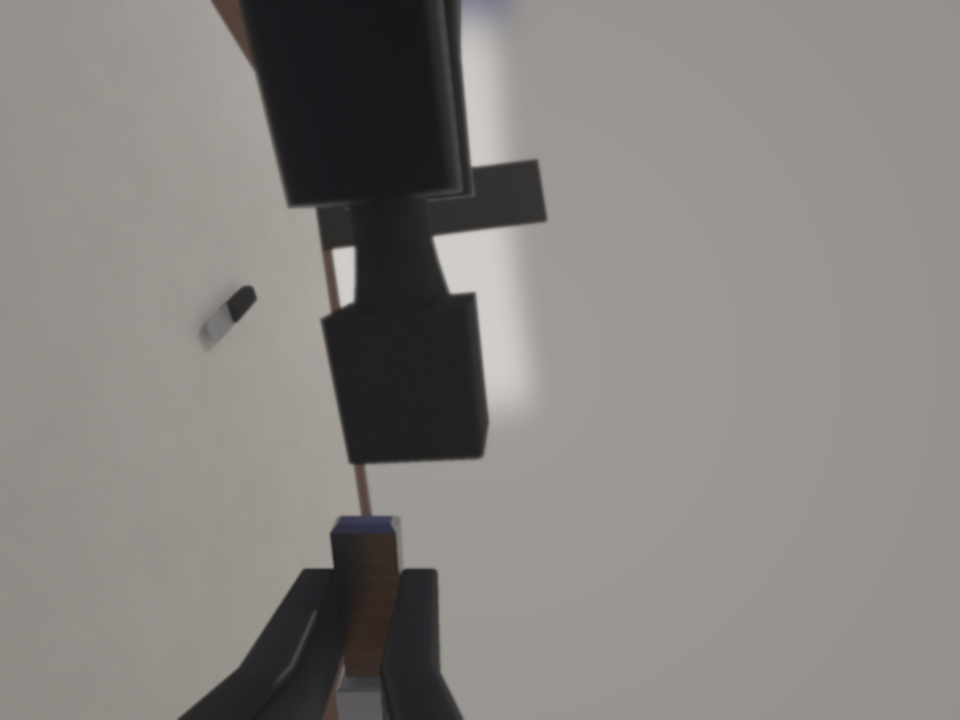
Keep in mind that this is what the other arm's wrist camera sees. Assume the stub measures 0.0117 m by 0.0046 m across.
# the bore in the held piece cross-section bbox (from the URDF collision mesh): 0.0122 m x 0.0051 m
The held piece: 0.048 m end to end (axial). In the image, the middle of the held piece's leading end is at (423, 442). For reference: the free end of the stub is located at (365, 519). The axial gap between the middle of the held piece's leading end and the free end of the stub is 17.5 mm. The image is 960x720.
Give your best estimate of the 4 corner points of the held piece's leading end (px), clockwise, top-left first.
(373, 427), (490, 421), (484, 460), (346, 466)

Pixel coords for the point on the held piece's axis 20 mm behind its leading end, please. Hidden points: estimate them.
(405, 318)

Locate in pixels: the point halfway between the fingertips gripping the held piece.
(396, 201)

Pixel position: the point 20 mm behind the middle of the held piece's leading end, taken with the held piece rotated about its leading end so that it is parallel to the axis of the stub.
(418, 318)

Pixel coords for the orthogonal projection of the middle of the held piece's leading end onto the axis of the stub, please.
(357, 430)

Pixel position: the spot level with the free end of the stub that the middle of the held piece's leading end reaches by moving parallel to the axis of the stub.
(427, 534)

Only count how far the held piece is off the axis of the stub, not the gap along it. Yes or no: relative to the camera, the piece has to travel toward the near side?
No

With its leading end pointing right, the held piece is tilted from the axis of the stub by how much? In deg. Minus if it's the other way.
5

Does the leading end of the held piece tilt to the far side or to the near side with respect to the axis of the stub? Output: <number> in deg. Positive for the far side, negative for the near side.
-2

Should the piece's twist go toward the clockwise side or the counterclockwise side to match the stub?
counterclockwise

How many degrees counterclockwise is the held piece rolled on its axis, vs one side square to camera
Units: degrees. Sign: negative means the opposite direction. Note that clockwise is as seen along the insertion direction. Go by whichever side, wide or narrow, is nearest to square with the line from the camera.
-15
